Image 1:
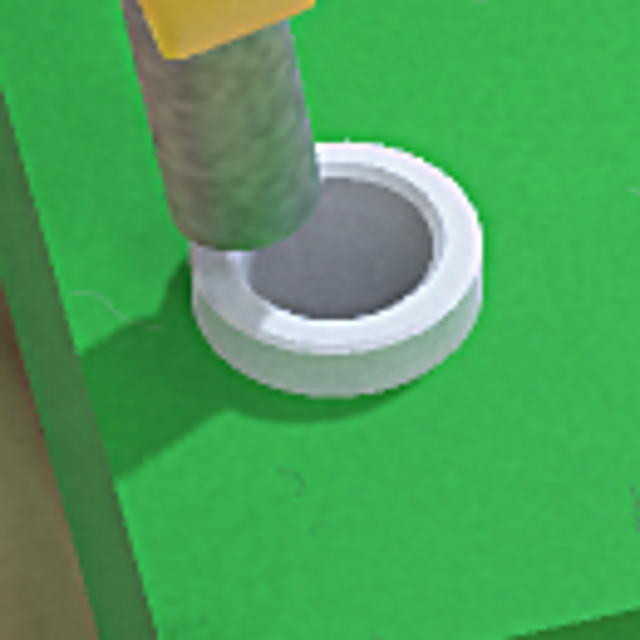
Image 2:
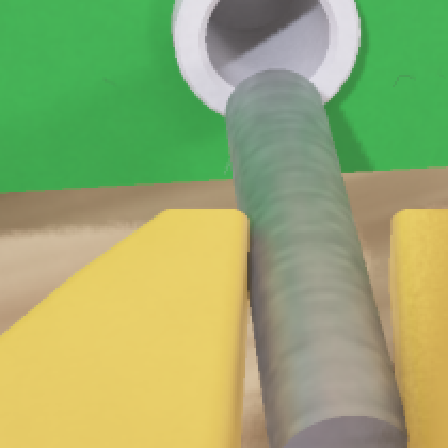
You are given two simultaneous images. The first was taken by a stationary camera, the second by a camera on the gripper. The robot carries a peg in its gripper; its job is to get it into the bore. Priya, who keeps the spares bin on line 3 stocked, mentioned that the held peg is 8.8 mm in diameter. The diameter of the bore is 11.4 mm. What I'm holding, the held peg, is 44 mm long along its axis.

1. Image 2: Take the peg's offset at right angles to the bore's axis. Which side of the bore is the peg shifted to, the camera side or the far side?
The far side, 5 mm.
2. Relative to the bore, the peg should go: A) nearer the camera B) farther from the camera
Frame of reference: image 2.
A
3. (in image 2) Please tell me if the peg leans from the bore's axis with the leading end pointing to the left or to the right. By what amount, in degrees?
Right, 4 degrees
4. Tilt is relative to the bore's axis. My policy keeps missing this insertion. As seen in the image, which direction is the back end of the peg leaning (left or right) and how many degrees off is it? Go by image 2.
Left, 4 degrees
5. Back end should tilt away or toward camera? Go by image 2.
toward
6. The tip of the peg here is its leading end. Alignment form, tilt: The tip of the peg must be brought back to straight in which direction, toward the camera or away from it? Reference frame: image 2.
The tip must be brought back 5° away from the camera.
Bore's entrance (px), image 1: (335, 240)
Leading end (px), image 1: (245, 195)
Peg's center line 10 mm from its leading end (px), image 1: (217, 67)
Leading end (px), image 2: (274, 113)
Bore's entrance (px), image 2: (269, 40)
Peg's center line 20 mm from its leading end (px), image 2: (300, 242)
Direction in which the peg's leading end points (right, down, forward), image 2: [-0.13, -0.56, 0.82]
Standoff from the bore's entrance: 5 mm
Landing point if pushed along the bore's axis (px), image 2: (267, 92)
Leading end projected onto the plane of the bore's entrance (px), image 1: (249, 256)
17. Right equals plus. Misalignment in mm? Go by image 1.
-5 mm
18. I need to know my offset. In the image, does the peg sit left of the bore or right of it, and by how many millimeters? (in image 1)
Left of it, 5 mm
